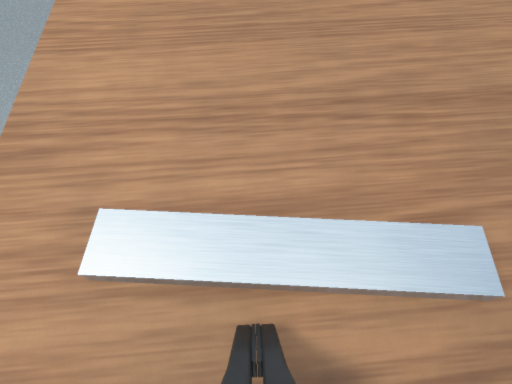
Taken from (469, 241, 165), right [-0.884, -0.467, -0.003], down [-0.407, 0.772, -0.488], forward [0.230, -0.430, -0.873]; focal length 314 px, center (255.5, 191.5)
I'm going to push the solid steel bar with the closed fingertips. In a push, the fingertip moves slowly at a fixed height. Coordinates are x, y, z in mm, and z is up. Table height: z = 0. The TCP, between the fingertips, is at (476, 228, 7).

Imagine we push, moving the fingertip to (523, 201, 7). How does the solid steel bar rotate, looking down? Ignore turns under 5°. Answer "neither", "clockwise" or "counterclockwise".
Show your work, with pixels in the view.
The push goes from (255, 330) to (201, 236).
In the view, it goes mostly up.
The center of mass is at (286, 253).
The push's line passes left of the center of mass.
Pushing up, left of the center of mass, turns it clockwise.
Answer: clockwise
